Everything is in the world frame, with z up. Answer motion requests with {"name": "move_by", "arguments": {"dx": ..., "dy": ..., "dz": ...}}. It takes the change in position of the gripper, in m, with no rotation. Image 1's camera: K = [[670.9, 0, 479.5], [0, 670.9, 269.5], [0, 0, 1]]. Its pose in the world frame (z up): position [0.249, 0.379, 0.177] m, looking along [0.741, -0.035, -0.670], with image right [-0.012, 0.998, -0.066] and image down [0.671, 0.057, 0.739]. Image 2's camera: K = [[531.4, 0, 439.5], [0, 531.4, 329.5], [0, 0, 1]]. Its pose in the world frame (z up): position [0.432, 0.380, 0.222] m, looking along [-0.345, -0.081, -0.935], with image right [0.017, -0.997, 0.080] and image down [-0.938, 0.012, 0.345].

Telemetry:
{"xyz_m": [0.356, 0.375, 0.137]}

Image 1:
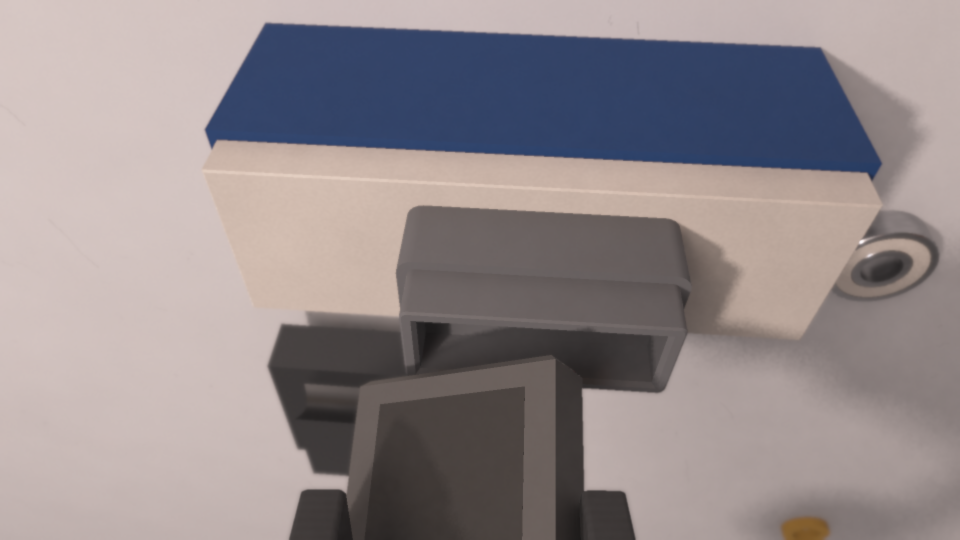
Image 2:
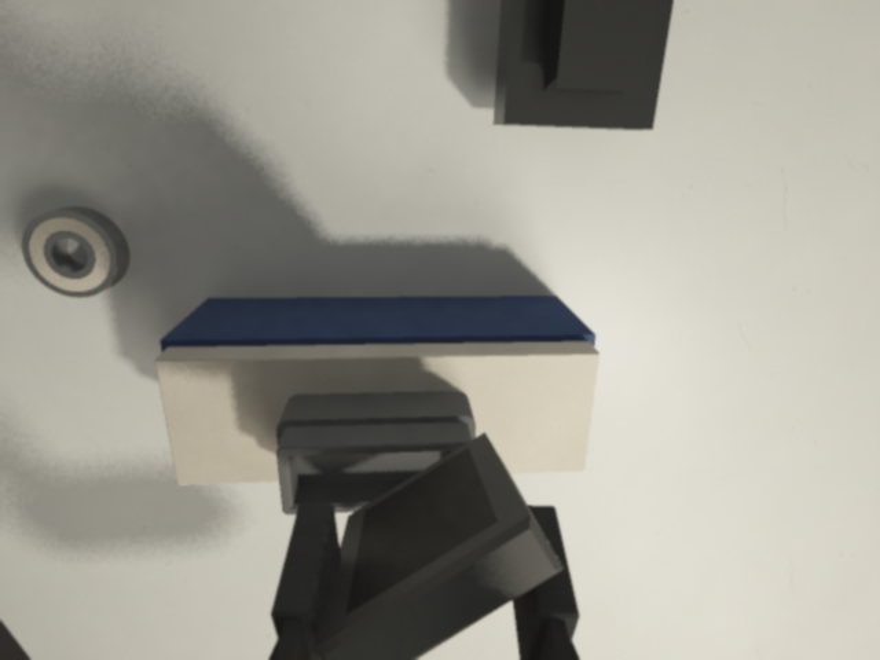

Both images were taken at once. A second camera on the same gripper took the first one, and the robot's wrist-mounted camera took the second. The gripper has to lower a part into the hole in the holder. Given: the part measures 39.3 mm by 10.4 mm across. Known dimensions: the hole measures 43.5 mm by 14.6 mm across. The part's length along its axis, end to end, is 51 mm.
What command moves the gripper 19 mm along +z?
{"name": "move_by", "arguments": {"dx": 0.000, "dy": 0.000, "dz": 0.019}}
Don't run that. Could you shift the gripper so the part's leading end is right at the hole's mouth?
{"name": "move_by", "arguments": {"dx": 0.000, "dy": 0.013, "dz": -0.005}}
